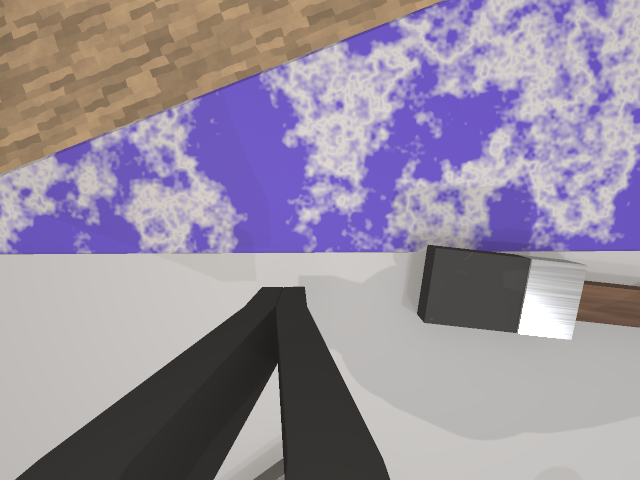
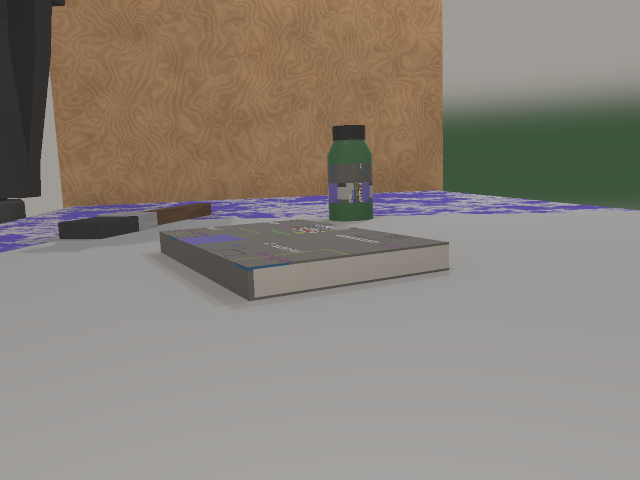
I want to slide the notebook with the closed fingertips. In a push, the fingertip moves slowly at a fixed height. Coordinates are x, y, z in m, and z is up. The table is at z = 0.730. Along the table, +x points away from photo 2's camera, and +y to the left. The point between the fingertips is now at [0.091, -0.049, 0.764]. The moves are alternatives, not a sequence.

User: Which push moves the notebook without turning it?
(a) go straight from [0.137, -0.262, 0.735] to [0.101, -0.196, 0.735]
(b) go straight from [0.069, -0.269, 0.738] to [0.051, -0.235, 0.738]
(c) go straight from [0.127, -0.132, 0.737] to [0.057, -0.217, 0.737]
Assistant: (b)
